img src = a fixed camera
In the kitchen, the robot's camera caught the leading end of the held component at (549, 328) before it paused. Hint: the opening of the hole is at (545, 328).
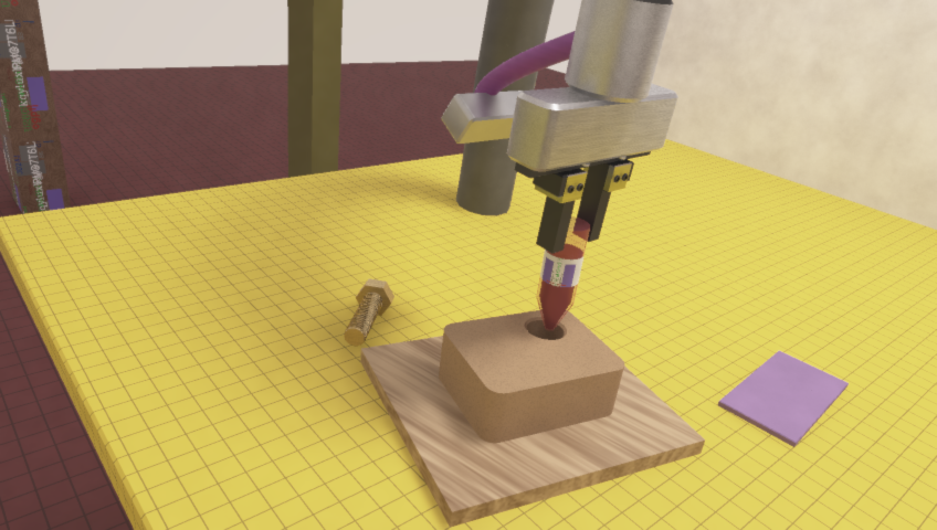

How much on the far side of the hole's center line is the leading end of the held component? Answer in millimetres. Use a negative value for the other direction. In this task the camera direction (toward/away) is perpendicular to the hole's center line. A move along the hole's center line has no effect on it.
-0.4
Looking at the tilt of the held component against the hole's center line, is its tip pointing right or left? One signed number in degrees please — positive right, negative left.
0.0
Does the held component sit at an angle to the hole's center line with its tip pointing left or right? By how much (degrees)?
0.0°
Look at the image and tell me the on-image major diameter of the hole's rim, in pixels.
38 px
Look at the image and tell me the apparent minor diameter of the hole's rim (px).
19 px
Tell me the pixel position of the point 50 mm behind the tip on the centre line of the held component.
(562, 261)
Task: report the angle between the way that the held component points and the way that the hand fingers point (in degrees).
2.9°
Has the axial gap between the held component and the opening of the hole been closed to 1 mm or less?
yes
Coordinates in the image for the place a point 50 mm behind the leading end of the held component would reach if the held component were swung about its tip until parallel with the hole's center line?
(562, 261)
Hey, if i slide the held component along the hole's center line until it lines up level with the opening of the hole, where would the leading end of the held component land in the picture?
(549, 329)
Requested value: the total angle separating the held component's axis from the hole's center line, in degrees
0.0°
